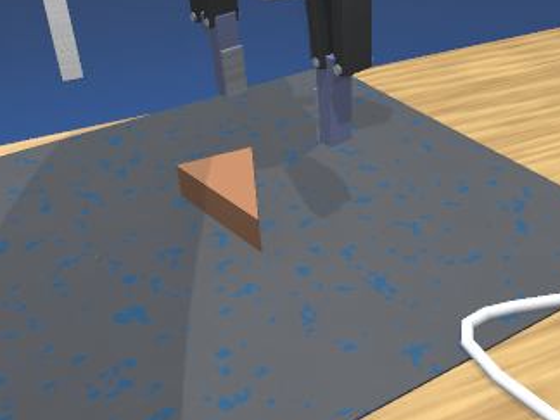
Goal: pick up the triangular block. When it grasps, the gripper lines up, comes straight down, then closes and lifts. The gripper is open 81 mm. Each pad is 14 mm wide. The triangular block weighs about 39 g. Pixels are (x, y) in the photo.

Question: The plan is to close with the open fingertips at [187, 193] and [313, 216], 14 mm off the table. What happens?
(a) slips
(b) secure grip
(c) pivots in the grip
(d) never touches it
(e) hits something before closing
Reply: b
